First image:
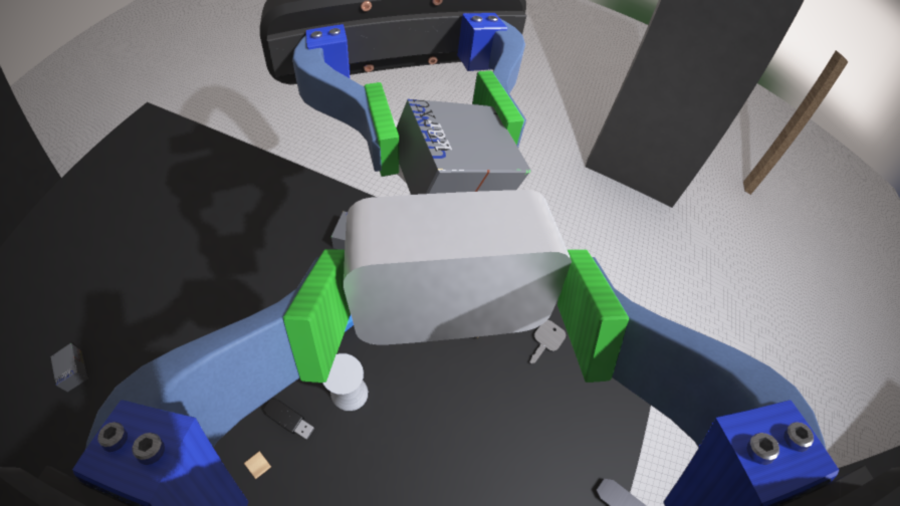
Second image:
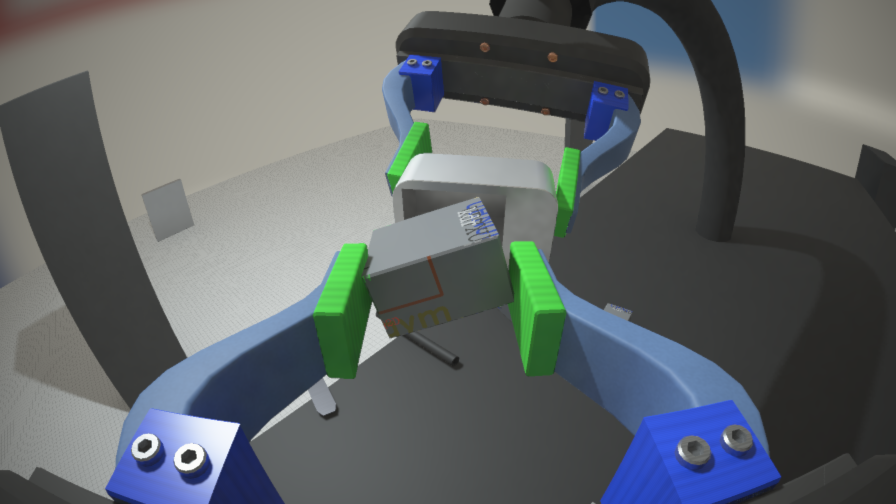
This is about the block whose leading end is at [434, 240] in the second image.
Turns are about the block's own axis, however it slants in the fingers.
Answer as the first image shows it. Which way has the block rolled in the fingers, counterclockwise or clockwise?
clockwise
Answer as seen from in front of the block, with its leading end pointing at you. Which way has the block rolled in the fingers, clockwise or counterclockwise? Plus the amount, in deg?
17° clockwise
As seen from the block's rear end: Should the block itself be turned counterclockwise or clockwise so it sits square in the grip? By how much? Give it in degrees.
17° clockwise
